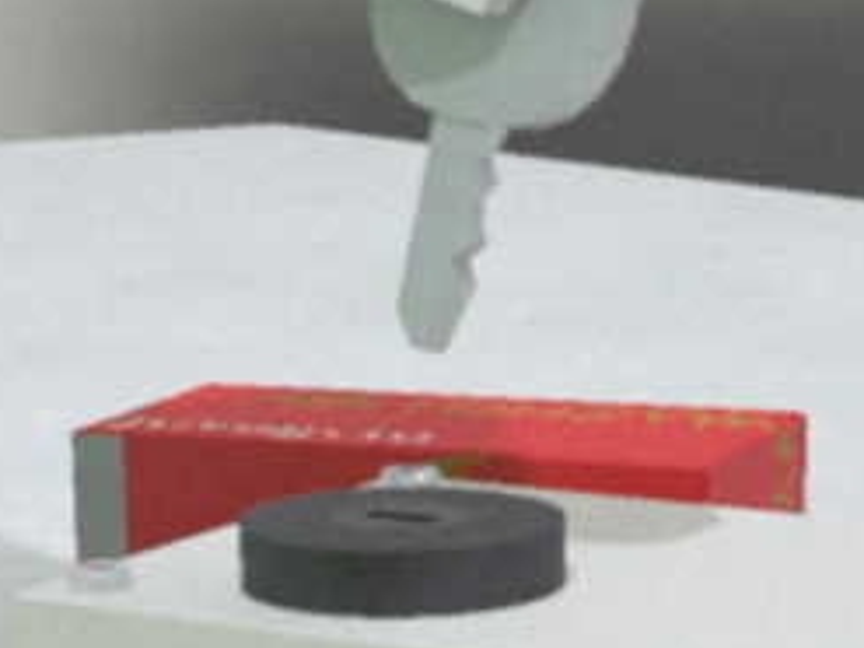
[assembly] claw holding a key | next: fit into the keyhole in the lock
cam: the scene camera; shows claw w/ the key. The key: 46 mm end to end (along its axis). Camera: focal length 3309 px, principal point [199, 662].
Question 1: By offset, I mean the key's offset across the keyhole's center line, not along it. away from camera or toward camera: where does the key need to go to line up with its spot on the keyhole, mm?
away from camera, 5 mm
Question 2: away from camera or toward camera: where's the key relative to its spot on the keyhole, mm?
toward camera, 5 mm
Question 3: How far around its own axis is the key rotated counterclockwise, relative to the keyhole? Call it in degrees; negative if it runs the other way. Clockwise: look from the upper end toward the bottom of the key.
-8
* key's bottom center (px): [427, 350]
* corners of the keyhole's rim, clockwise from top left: [358, 516], [375, 510], [445, 518], [428, 523]
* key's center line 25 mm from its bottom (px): [486, 64]
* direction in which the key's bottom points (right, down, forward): [-0.19, 0.96, 0.20]
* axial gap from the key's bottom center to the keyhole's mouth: 16 mm
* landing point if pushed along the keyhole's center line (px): [429, 528]
